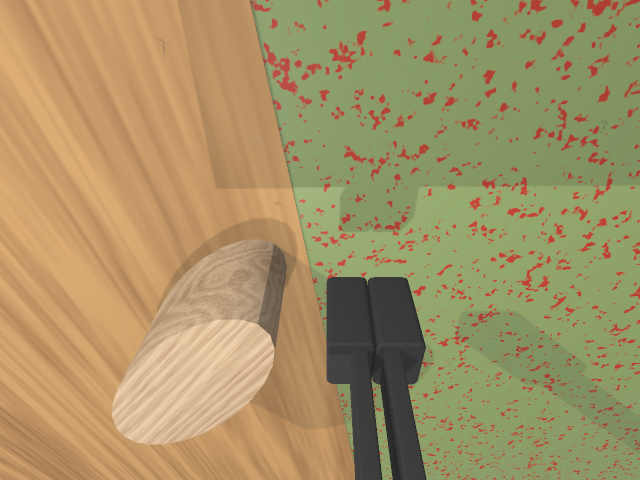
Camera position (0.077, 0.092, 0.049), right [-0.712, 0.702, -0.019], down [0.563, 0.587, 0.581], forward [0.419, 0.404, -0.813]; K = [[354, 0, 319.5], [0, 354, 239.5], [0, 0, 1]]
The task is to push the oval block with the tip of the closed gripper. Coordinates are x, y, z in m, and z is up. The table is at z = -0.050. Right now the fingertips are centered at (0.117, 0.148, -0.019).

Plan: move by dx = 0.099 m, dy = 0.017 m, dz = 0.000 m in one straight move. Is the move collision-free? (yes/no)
no
